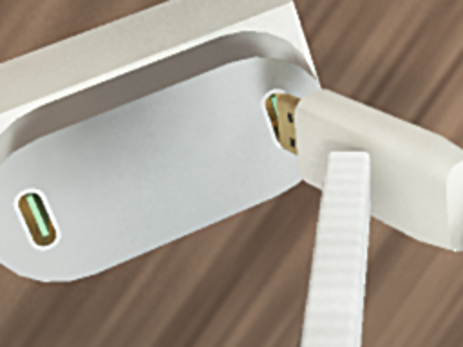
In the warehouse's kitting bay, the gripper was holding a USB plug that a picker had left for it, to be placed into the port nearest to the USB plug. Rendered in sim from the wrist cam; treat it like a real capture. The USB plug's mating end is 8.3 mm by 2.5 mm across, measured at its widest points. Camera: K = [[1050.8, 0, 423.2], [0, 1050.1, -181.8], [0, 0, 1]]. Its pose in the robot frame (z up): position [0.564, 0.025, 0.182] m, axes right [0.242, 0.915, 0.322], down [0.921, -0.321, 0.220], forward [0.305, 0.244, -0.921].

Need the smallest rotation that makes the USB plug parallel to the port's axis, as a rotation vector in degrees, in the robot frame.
[25, 0, 0]
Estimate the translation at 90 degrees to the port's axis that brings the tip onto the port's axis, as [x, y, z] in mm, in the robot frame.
[3.0, -0.2, 0.0]
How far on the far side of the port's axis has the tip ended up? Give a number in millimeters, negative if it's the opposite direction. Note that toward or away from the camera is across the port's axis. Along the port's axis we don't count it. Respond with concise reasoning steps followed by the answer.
Tip at [284, 120], port at [281, 119]
Gap along the axis ≈ 5.7 mm
Pushed straight in, it lands at [276, 101]
Its miss has a component of 17.8 px toward the camera
Scale that way ≈ 6.02 px/mm
Offset = 17.8 / 6.02 = 3.0 mm
Answer: -3.0
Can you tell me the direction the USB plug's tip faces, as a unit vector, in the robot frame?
[0.00, -0.43, -0.90]
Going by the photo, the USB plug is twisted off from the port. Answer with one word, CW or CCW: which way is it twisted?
CW
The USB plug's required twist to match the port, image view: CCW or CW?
CCW
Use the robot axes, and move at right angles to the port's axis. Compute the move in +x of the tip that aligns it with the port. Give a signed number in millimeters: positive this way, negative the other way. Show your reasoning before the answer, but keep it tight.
Move right ≈ -0.4 mm, along [-0.05, 1.00, 0.00]
Move away from the camera ≈ 3.0 mm, along [1.00, 0.05, 0.00]
x: -0.4 × -0.05 + 3.0 × 1.0 = 3.0 mm
Answer: 3.0
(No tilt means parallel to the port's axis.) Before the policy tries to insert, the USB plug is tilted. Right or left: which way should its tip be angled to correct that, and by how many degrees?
Right, 25 degrees
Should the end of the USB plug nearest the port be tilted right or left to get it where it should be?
right
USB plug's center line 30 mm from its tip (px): [431, 188]
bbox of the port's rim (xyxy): [264, 92, 297, 145]
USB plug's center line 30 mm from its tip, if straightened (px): [337, 247]
